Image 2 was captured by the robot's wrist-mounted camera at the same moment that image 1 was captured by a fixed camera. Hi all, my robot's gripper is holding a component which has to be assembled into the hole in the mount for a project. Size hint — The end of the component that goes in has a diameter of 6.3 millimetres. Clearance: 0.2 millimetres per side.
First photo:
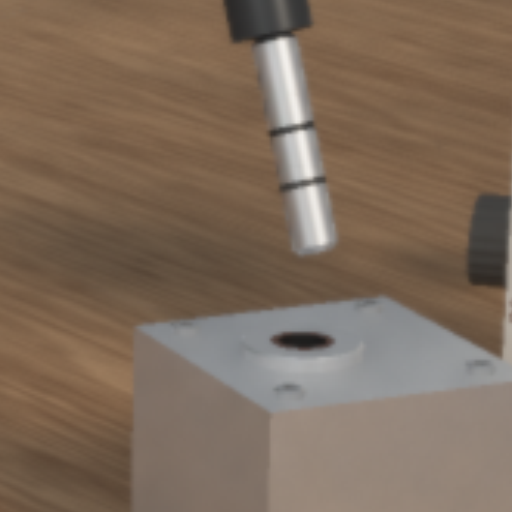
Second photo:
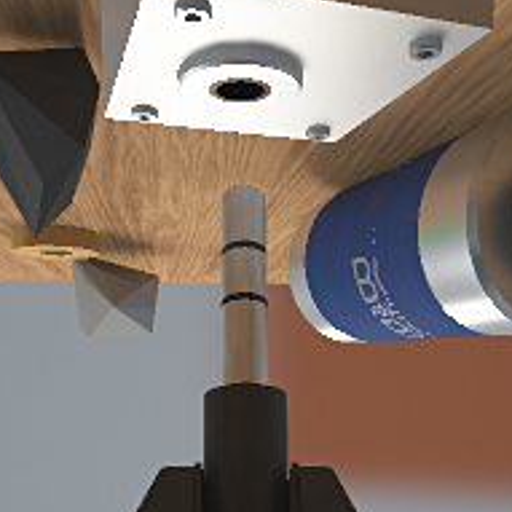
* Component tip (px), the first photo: (316, 252)
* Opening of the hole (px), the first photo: (302, 340)
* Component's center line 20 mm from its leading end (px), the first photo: (287, 107)
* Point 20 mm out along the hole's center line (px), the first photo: (307, 199)
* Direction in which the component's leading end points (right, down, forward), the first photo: [0.21, 0.97, 0.13]
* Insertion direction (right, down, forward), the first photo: [0.00, 0.92, 0.39]
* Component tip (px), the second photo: (243, 193)
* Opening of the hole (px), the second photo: (240, 90)
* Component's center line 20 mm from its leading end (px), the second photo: (244, 326)
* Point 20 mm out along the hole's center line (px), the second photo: (240, 243)
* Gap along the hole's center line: 12.8 mm
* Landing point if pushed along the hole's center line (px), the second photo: (243, 95)
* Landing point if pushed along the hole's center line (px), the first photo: (313, 342)
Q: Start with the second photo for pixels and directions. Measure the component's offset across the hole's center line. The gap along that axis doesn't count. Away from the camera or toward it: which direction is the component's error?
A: Away from the camera.
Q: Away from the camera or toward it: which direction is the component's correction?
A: Toward the camera.
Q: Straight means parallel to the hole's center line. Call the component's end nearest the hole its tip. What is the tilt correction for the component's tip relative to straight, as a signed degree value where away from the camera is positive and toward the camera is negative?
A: -20°
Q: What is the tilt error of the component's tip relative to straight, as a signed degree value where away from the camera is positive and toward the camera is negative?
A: +20°
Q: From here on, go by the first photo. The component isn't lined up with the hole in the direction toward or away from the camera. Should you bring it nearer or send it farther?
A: Farther
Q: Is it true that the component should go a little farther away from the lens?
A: Yes
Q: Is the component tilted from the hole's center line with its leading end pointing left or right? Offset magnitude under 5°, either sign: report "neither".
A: Right
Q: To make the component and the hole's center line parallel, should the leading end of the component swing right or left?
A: Left
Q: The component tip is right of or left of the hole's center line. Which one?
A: Right
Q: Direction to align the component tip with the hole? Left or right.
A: Left
